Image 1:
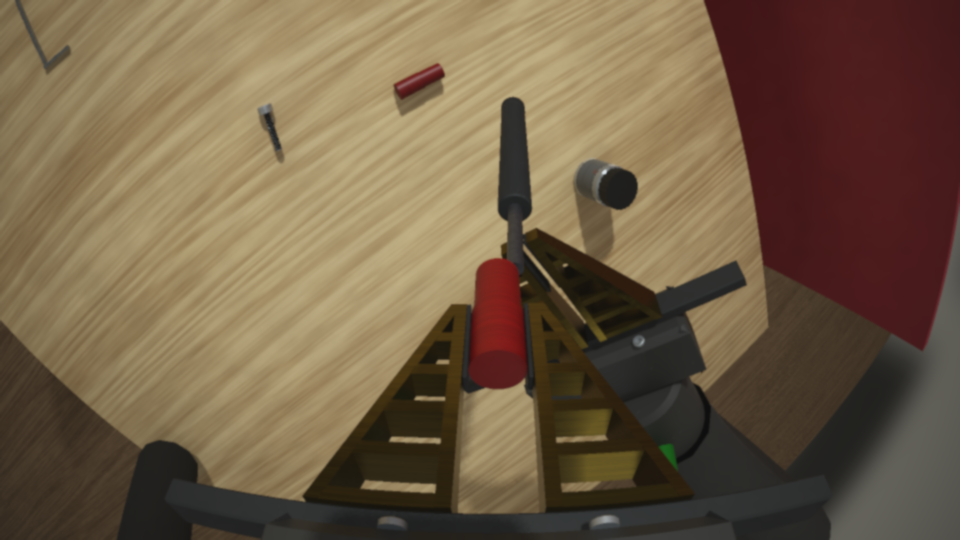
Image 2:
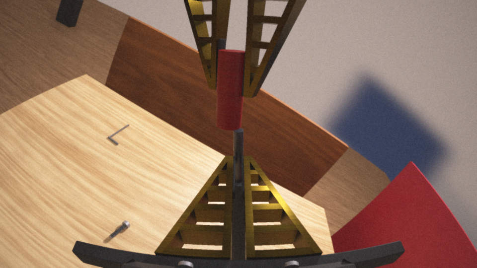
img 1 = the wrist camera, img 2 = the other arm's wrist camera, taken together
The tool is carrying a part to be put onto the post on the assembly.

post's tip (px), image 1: (515, 269)
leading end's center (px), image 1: (497, 275)
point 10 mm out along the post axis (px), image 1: (515, 292)
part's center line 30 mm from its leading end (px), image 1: (497, 346)
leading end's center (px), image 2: (228, 125)
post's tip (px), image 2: (238, 130)
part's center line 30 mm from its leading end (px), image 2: (232, 67)
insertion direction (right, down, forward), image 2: [0.00, 0.88, 0.47]
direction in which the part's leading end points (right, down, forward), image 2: [-0.07, 0.91, 0.42]
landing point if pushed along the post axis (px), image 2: (228, 128)
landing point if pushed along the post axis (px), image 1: (497, 271)
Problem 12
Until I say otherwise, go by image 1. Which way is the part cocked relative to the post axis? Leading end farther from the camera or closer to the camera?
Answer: farther
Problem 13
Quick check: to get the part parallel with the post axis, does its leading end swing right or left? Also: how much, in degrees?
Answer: right, 2 degrees
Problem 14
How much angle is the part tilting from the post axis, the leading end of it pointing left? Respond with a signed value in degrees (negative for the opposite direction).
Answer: 2
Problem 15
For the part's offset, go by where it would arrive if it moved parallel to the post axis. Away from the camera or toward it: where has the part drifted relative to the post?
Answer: Away from it
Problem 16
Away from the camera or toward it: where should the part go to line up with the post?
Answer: Toward it
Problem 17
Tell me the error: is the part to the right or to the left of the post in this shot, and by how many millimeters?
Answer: To the left, 5 millimeters
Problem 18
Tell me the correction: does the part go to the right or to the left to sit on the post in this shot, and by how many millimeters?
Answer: To the right, 5 millimeters
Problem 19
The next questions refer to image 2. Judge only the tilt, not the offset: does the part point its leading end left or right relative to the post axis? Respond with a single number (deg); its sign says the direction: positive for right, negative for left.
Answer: -4
